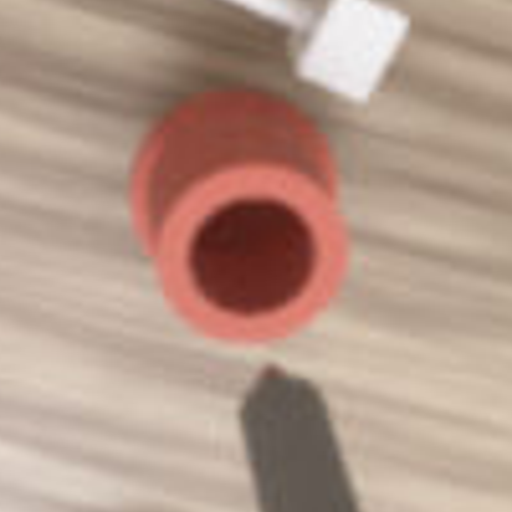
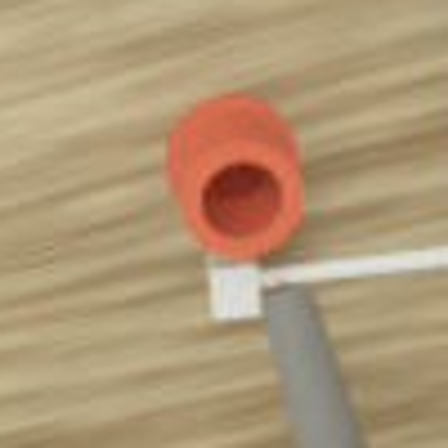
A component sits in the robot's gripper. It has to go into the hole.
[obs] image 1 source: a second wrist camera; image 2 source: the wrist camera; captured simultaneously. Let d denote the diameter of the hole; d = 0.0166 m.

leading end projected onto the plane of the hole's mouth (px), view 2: (257, 203)
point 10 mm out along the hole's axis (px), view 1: (261, 287)
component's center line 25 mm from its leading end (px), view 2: (302, 350)
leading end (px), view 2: (281, 282)
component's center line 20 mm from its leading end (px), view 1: (292, 448)
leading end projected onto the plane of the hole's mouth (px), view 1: (234, 241)
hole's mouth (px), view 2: (242, 201)
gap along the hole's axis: 37.1 mm

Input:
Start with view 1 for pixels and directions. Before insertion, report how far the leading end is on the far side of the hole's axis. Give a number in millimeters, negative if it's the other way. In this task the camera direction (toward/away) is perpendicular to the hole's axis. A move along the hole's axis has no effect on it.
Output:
-2.8
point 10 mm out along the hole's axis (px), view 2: (247, 220)
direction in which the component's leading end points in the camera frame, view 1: [0.00, -0.47, 0.88]
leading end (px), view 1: (268, 365)
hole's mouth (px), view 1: (252, 257)

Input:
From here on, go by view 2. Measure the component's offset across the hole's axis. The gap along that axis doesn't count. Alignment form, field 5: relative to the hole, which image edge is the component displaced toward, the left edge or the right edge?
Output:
Right edge

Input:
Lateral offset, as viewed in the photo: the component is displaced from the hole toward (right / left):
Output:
Right
